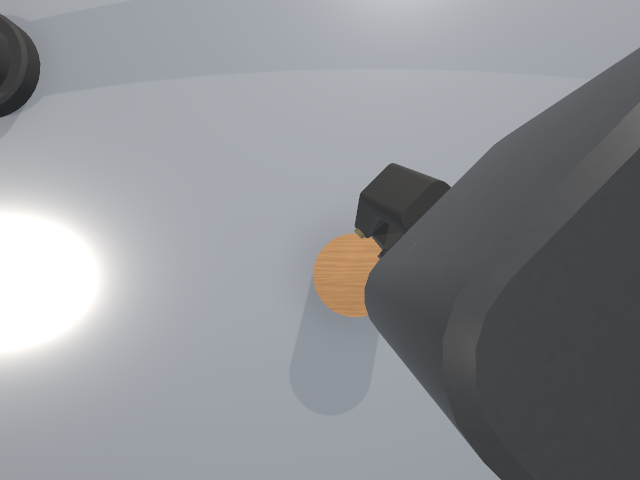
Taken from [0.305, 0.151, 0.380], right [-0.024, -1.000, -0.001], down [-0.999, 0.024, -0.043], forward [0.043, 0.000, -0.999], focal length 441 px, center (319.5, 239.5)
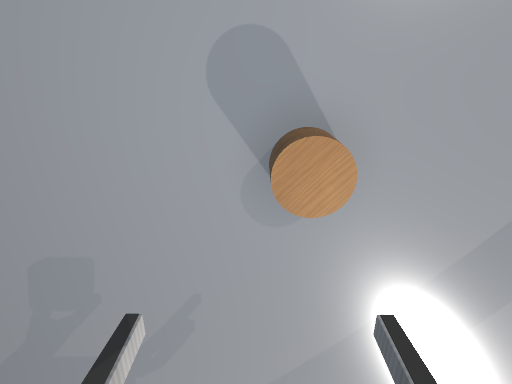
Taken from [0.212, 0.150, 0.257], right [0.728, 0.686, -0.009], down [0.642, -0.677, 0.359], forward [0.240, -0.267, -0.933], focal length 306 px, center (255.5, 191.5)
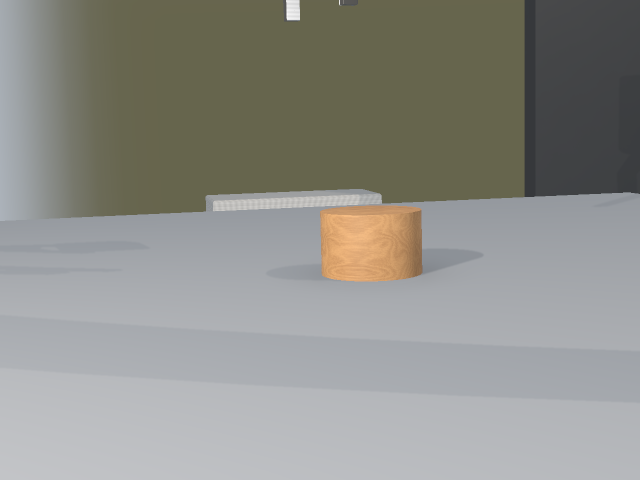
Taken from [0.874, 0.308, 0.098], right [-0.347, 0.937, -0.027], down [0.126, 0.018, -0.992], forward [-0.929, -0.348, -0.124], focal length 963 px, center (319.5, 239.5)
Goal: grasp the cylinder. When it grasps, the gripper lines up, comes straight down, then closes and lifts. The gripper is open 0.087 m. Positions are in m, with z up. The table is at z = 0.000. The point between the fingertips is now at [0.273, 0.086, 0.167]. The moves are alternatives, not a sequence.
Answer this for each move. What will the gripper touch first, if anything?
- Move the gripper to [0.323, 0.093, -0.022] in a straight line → The table
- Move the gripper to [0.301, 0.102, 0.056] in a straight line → Nothing
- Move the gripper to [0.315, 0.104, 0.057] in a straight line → Nothing
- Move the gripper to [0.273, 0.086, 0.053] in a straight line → Nothing
